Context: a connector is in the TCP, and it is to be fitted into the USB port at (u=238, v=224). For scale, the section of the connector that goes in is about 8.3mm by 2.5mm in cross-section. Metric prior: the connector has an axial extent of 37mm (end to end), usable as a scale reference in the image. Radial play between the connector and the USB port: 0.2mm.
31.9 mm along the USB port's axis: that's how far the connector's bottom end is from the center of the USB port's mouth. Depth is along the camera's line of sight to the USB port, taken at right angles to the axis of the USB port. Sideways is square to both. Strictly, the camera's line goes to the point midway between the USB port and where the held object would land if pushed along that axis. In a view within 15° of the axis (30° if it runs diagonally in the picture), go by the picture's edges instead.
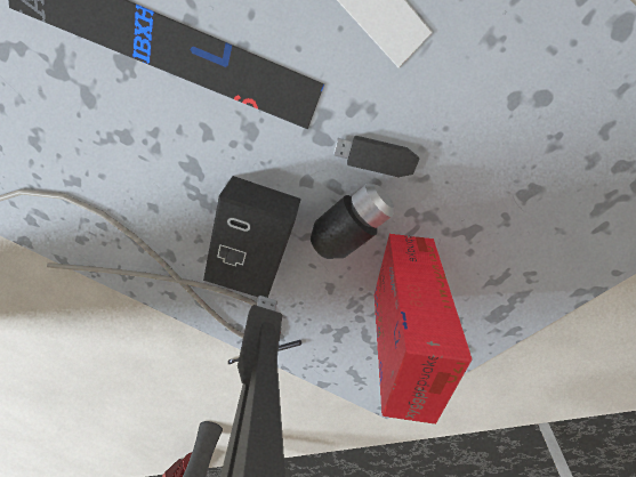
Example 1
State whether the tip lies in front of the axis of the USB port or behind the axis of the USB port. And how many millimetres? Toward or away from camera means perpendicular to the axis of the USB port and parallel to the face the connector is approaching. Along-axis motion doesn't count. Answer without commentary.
Behind, 7.0 mm
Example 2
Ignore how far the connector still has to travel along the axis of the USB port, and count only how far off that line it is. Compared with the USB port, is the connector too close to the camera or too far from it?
Too far
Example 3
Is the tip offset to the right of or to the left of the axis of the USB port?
Right
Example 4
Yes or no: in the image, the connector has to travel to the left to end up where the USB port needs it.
Yes
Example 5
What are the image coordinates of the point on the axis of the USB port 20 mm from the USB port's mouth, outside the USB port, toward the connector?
[226, 249]
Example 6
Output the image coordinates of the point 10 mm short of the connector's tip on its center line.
[264, 318]
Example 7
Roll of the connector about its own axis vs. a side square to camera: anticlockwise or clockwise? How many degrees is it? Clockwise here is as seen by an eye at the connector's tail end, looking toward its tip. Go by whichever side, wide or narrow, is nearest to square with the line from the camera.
Clockwise, 13°
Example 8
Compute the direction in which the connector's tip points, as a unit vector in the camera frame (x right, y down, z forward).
[0.04, -0.63, 0.78]
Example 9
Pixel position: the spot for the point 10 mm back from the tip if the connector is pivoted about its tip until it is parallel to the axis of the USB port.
[262, 317]
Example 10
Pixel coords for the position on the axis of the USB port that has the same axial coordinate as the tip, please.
[217, 267]
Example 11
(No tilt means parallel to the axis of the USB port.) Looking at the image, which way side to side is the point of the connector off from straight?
Left
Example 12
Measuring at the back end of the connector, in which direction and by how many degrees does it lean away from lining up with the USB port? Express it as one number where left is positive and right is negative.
-5°
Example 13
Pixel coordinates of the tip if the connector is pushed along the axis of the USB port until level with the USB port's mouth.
[281, 253]
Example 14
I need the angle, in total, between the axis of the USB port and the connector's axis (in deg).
5°
